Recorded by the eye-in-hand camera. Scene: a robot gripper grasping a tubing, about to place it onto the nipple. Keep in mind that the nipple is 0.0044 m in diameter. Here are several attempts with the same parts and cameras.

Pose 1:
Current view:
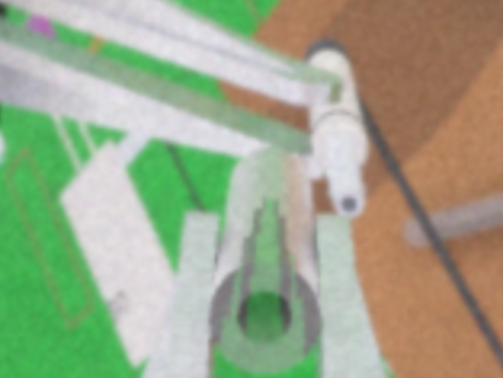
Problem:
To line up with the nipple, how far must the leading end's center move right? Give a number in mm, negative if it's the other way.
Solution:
10

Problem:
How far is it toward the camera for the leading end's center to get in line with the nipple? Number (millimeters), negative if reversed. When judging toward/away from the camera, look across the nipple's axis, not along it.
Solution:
-4
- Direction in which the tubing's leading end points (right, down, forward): [0.03, 0.01, 1.00]

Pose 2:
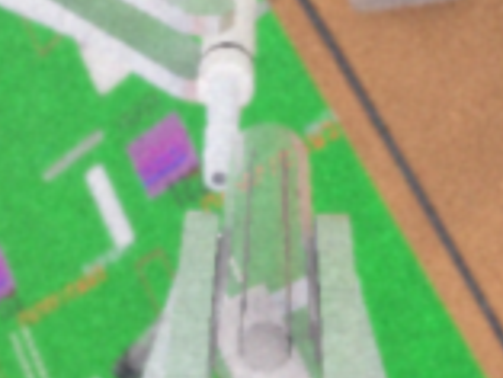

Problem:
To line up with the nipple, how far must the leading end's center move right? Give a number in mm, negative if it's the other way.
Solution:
-6

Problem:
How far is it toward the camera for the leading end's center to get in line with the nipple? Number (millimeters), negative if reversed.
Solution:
-4
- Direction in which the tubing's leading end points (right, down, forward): [0.02, -0.12, 0.99]

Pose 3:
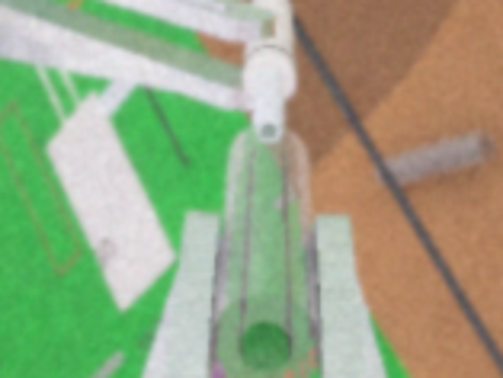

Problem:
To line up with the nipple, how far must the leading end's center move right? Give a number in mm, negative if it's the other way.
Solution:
0

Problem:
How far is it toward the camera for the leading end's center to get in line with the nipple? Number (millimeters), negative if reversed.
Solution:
0
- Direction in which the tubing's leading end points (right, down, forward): [0.02, -0.12, 0.99]

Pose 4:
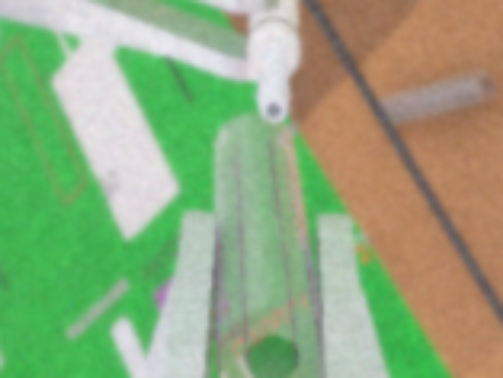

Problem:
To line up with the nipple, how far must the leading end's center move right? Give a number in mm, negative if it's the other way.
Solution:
2

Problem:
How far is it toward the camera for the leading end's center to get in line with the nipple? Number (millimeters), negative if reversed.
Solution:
0
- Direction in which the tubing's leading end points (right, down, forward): [-0.03, -0.18, 0.98]

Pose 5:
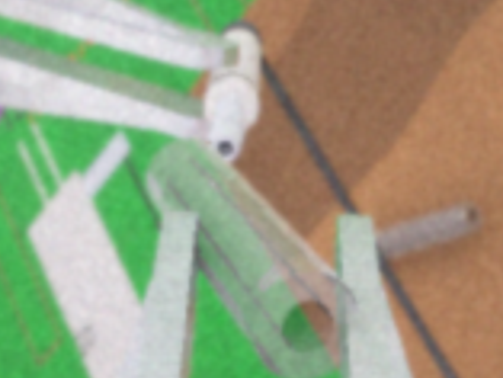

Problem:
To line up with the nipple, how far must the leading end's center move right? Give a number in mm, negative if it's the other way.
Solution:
4

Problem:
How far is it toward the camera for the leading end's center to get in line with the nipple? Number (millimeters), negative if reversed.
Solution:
2
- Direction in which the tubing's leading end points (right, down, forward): [-0.28, -0.05, 0.96]

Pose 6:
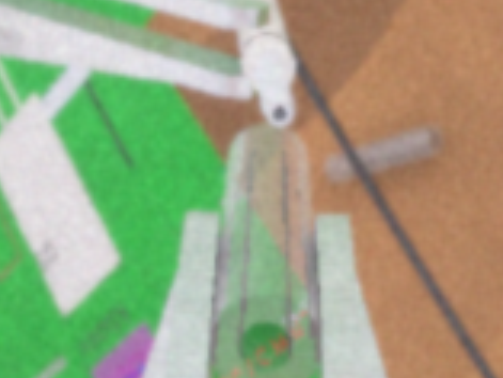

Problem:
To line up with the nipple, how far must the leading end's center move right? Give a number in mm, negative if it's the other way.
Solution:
3

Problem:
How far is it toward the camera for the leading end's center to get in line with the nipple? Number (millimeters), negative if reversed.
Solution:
1
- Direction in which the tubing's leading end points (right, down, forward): [0.02, -0.12, 0.99]

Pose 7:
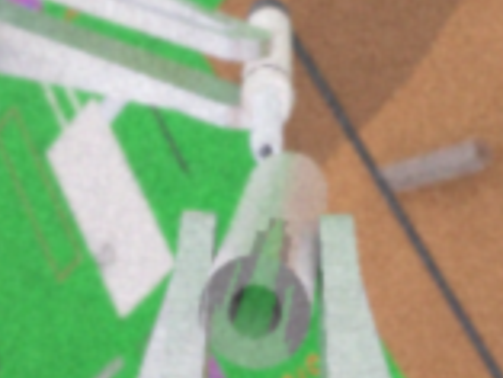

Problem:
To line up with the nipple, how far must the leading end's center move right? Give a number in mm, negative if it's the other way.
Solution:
-3

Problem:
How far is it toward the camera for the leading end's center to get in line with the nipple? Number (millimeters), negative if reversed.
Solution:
0
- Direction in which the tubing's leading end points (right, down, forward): [0.10, 0.03, 0.99]

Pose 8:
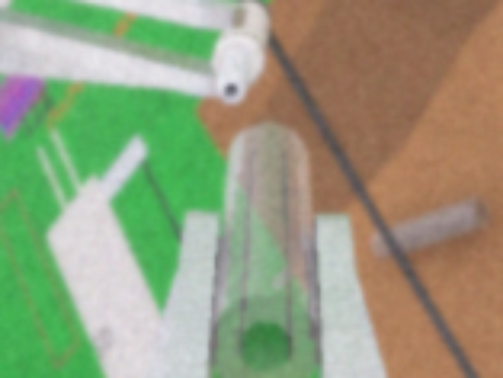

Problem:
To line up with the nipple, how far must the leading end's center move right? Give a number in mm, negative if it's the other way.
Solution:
-5

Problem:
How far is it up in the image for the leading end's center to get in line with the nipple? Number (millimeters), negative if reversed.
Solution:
5
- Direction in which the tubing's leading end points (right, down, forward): [0.02, -0.12, 0.99]
